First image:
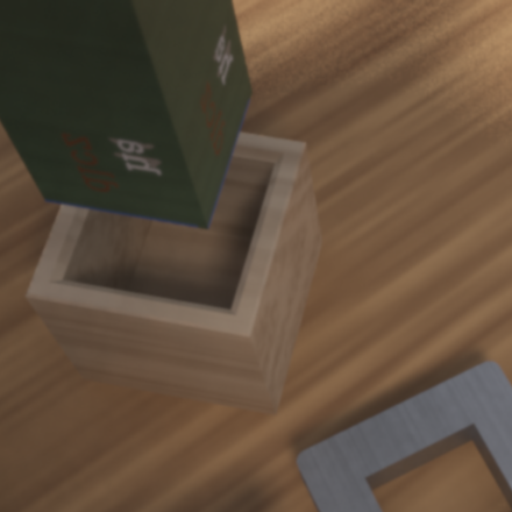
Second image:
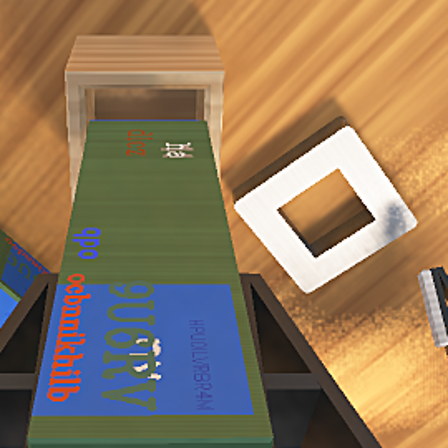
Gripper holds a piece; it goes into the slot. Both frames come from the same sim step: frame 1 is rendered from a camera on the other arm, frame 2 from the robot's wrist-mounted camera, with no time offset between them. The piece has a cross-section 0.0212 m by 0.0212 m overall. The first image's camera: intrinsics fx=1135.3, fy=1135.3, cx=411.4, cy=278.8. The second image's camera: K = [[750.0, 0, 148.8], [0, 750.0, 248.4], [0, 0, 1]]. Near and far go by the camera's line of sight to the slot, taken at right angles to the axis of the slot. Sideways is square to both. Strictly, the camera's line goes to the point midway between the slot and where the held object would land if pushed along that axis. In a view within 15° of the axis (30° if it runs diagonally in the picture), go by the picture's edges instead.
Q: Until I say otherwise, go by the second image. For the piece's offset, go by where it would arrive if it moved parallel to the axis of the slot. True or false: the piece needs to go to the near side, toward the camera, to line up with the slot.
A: False
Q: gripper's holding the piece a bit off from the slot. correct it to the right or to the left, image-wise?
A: to the left
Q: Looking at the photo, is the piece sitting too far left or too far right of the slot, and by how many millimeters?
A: Too far right, 1 mm
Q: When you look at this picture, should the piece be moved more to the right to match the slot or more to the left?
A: left
